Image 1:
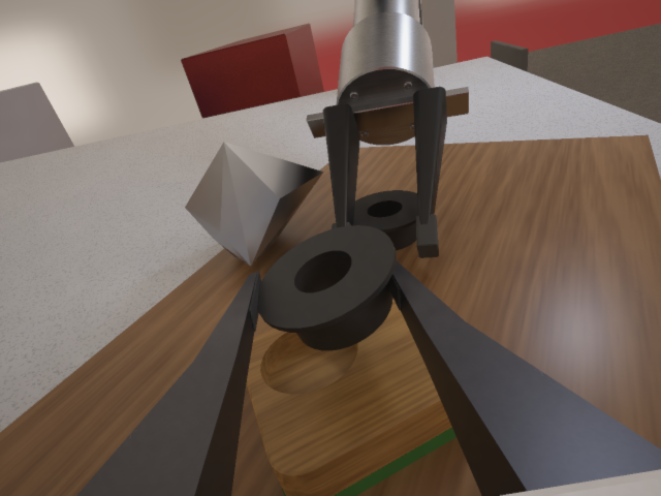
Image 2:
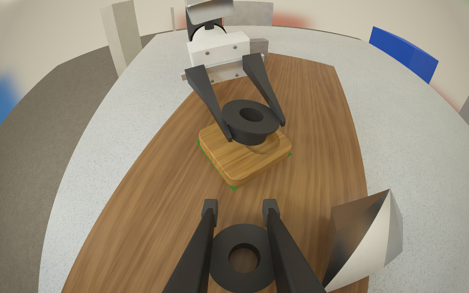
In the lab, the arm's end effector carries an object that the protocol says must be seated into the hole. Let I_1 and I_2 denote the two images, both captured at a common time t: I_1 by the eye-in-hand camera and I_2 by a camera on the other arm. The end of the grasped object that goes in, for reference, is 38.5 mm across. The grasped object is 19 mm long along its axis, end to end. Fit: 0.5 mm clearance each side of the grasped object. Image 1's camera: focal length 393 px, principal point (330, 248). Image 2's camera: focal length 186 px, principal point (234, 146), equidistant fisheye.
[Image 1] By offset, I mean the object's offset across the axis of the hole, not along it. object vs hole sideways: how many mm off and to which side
17.6 mm, right
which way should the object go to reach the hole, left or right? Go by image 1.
left
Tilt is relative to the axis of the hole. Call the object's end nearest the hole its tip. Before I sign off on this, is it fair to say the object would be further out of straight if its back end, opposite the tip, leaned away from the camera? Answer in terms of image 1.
No
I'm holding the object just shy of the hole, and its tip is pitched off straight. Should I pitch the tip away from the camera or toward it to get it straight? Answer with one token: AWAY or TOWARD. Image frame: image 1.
TOWARD
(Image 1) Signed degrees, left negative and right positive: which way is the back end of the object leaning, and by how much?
-10.2°
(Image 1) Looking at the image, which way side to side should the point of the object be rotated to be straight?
Left
